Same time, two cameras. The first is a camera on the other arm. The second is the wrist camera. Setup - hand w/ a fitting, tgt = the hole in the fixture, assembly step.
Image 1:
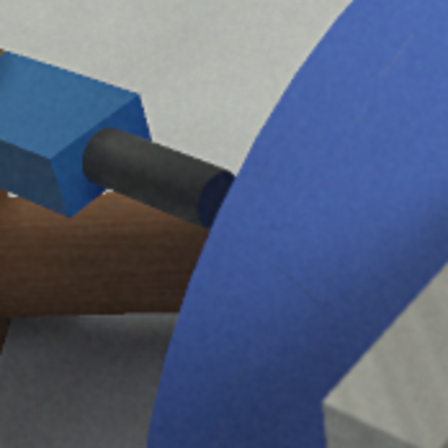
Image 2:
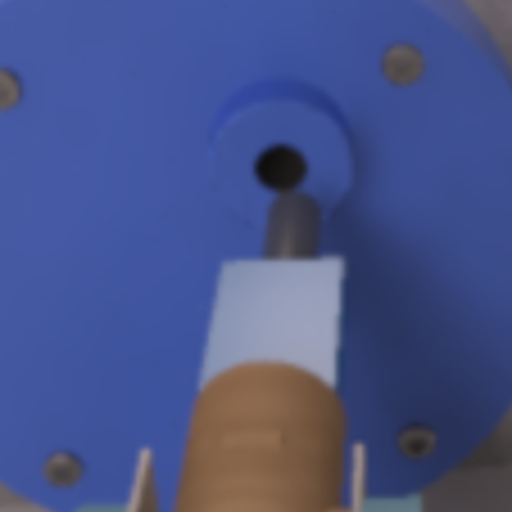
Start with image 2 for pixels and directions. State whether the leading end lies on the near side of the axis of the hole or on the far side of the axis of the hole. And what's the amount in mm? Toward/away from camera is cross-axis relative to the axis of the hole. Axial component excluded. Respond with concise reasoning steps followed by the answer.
Image 2: leading end at (294, 211), hole at (281, 168)
Image 1: leading end at (219, 200), hole at (300, 207)
Let g be the gap along the axis, d the offset away from image 2's camera, and s the offset to the right in image 2
s ≈ 1.5 mm
In image 2 it looks 5.2 mm out along the axis: 0.41 g + 0.91 d - 0.01 s = 5.2
In image 1 it looks 7.5 mm out along the axis: 0.88 g - 0.37 d + 0.31 s = 7.5
Solving: g = 8.7 mm, d = 1.8 mm
Answer: Far side, 1.8 mm
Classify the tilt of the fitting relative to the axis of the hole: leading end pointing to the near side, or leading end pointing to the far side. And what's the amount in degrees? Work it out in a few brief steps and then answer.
If it were straight, the fitting would be seen about 26° from end-on
It's seen about 32° from end-on
Its tail end leans 32 - 26 = 6° to the far side, so its leading end points to the near side
Answer: Near side, 6 deg
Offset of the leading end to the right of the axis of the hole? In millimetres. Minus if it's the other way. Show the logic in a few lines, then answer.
Leading end at (294, 211), hole at (281, 168)
Gap along the axis ≈ 8.8 mm
Pushed straight in, it lands at (293, 180)
Its miss has a component of 12.1 px right
Scale that way ≈ 8.16 px/mm
Offset = 12.1 / 8.16 = 1.5 mm
Answer: 1.5
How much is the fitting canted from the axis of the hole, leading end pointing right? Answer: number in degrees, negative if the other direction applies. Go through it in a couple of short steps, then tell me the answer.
Leading end at (294, 211)
50 mm back along its center line: (259, 501)
If it were straight, that would be at (305, 459)
The difference has a component of 47.9 px left
At about 11.37 px/mm, that's 47.9 / 11.37 = 4.2 mm
Its tail end leans asin(4.2 / 50) = 5° that way, so its leading end points right
Answer: 5
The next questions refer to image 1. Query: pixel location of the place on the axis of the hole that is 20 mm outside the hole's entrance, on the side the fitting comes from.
(137, 145)
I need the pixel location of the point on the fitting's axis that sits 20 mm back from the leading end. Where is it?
(82, 147)
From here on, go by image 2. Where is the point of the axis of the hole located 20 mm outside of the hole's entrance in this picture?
(282, 242)
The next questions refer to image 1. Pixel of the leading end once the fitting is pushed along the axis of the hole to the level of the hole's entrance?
(293, 230)
